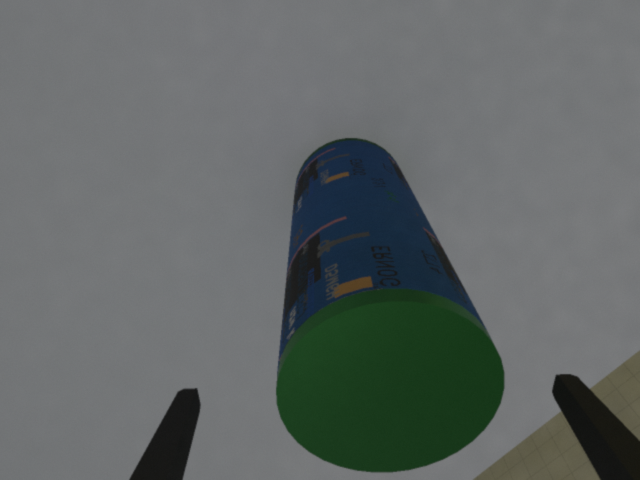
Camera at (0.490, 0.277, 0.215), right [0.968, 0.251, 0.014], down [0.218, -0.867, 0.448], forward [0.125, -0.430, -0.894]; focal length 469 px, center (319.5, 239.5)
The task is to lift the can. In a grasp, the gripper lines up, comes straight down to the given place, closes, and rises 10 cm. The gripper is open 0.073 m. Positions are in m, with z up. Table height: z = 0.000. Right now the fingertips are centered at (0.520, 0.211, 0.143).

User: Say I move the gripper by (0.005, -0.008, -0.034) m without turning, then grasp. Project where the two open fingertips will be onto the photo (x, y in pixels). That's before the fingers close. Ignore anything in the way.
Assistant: (239, 328) and (501, 318)

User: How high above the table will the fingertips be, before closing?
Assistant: 0.109 m

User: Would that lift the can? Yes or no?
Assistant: Yes
